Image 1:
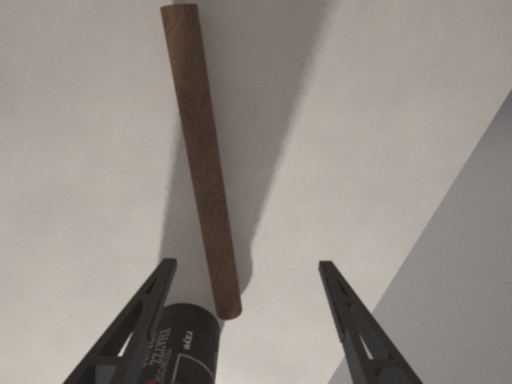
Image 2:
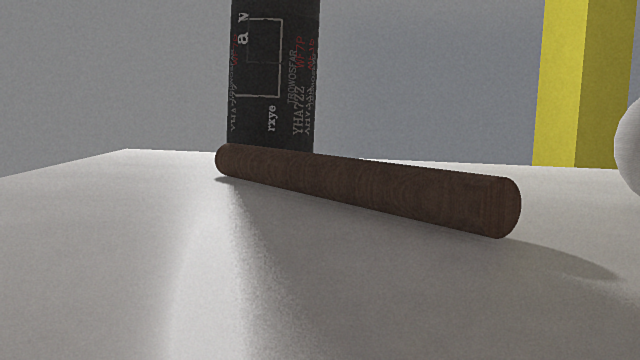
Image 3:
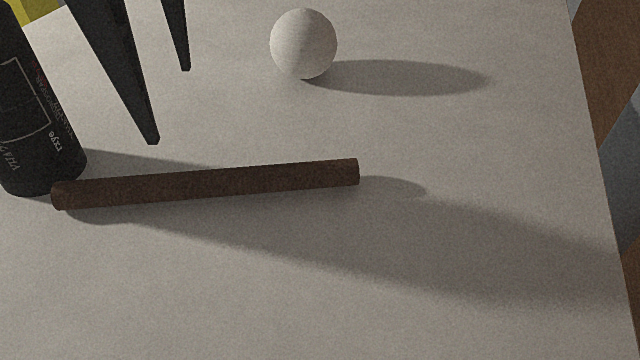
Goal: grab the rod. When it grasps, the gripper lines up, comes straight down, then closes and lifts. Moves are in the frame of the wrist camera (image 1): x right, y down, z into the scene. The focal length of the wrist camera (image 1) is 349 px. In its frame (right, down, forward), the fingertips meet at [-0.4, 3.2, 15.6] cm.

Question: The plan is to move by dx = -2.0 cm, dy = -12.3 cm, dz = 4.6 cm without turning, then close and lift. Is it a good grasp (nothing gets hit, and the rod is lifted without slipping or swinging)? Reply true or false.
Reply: true

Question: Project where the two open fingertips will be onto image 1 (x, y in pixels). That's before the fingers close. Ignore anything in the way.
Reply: [160, 33] and [269, 36]

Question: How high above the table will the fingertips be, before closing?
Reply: 1.2 cm
